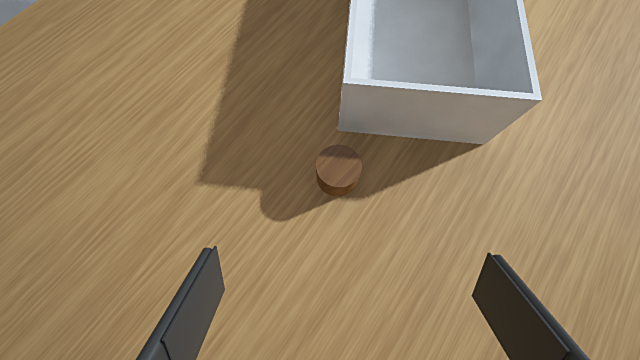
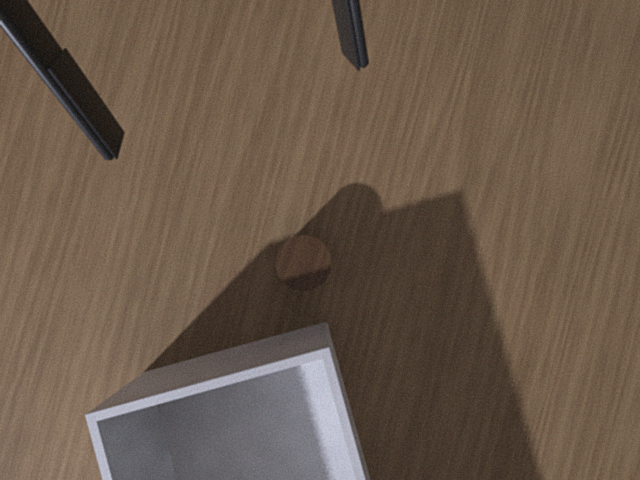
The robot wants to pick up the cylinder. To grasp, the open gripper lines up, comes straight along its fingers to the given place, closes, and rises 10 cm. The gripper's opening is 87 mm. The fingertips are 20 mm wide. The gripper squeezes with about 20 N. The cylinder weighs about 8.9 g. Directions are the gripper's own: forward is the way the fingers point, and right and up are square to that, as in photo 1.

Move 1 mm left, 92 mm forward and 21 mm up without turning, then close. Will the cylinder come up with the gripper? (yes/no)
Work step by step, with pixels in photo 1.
Open fingertips: (267, 132) and (409, 135)
Their height above the table: 35 mm
Way in: clear.
Between the pads: nothing. They close 8 mm short of it.
Answer: no
